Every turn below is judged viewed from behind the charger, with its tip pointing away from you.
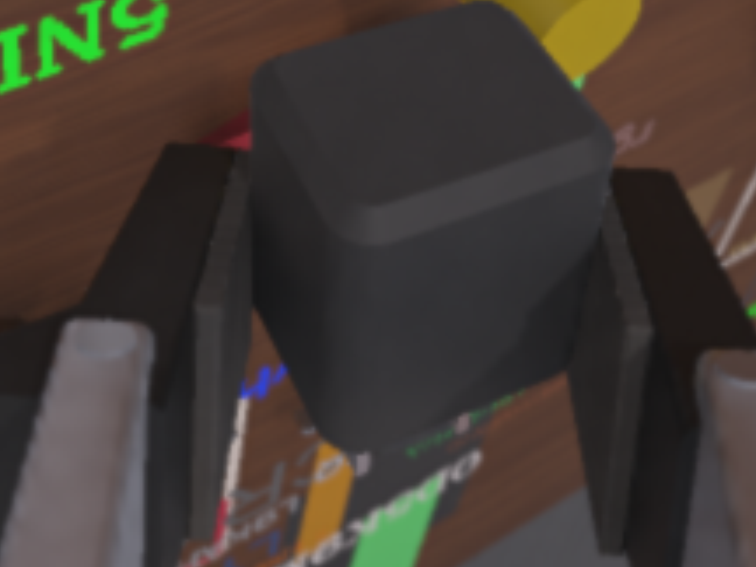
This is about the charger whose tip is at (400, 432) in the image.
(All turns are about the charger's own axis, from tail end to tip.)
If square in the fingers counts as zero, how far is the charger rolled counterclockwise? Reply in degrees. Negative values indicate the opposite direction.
28
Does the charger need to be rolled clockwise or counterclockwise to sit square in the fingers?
clockwise
